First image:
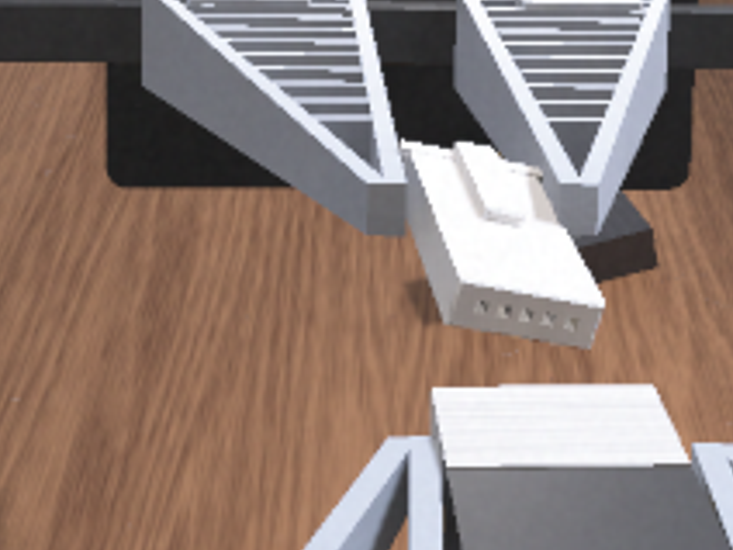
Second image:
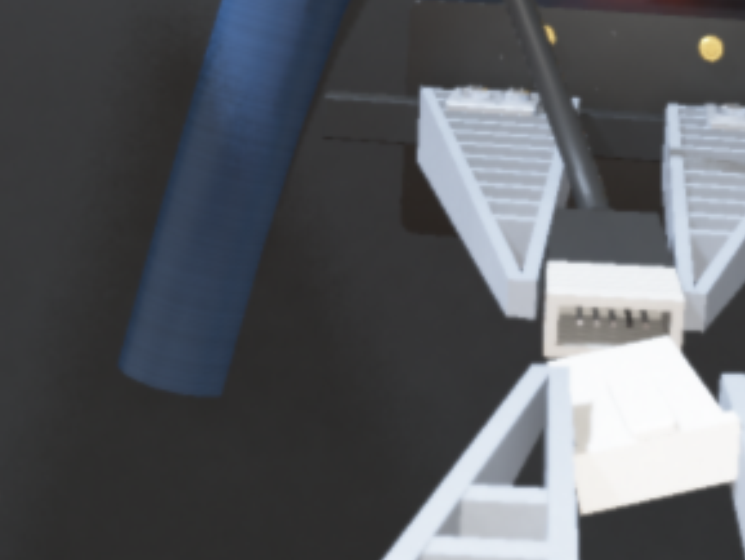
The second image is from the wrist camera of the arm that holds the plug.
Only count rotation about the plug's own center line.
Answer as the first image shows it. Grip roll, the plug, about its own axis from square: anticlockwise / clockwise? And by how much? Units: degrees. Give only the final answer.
14 degrees clockwise
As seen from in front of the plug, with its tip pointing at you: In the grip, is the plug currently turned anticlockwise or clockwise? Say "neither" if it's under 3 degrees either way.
Clockwise
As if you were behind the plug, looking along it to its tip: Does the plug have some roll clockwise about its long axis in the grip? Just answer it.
No
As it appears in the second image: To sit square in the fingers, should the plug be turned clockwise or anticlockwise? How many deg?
14 degrees clockwise
